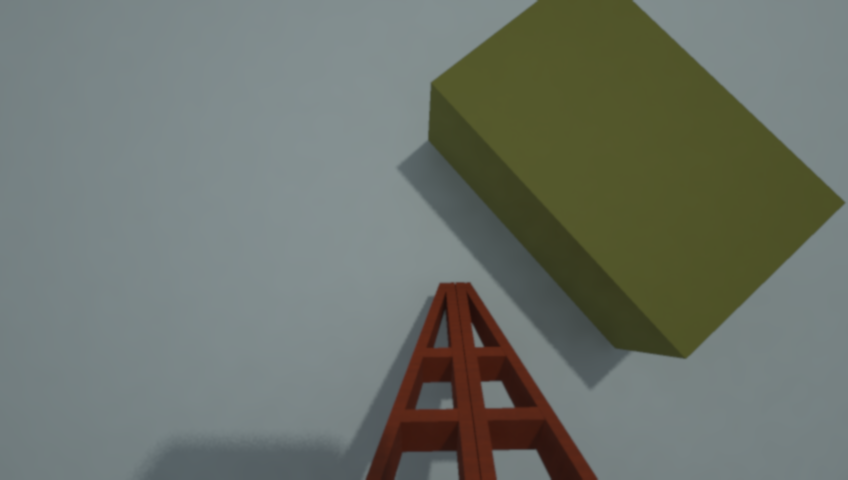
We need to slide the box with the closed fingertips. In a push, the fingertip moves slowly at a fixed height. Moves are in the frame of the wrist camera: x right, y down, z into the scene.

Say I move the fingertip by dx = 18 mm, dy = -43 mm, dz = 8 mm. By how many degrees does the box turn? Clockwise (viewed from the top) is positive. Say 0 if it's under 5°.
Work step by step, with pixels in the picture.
The push goes from [454, 291] to [512, 141].
In the picture, it goes mostly up.
The center of mass is at [603, 166]. Projected to the push's height, it's at [589, 177].
The push's line passes left of the center of mass.
Pushing up, left of the center of mass, turns it clockwise.
Answer: 20

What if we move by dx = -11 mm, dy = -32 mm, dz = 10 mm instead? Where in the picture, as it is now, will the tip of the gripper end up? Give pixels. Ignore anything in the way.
[414, 179]
